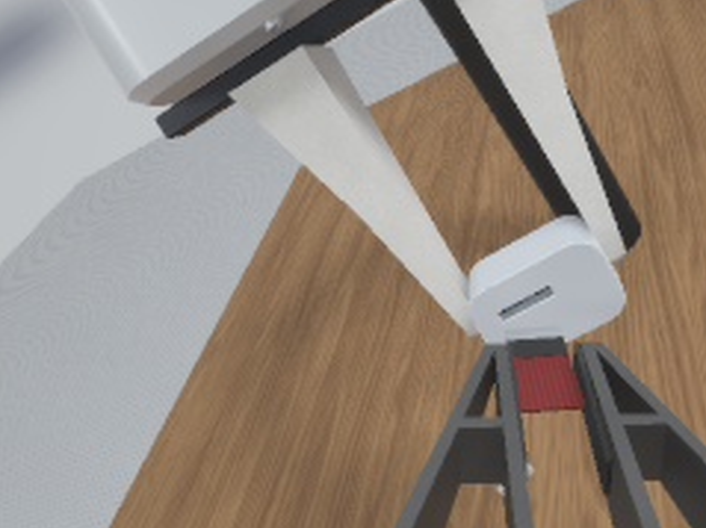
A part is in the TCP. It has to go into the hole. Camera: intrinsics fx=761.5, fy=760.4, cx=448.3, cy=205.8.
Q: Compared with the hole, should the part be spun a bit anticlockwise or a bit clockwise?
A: anticlockwise
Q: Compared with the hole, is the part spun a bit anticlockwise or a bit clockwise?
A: clockwise
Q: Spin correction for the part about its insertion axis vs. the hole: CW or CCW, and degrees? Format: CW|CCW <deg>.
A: CCW 29
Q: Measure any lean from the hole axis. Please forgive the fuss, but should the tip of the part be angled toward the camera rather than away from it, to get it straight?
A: No
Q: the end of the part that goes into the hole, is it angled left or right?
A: left
